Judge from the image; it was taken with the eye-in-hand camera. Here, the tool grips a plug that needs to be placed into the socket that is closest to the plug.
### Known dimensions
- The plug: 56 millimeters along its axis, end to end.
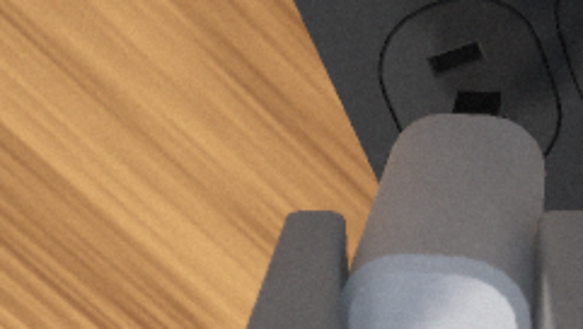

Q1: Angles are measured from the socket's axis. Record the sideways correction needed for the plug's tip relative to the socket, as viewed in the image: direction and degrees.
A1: Left, 5°
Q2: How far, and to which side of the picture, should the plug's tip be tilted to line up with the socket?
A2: 5° to the left
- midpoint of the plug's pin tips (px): (478, 135)
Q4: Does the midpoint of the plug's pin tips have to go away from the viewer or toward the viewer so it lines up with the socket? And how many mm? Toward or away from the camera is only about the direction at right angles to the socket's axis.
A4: 3 mm toward
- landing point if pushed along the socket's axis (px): (478, 113)
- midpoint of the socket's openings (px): (471, 95)
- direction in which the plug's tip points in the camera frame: [0.12, -0.54, 0.84]
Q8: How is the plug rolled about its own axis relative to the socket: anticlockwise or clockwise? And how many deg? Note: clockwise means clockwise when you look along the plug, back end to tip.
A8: 21° clockwise
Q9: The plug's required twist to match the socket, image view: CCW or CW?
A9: CCW
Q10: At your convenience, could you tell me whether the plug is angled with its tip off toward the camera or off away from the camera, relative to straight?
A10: Away
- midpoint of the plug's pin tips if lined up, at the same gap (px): (471, 116)
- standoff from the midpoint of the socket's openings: 7 mm
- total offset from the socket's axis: 3 mm
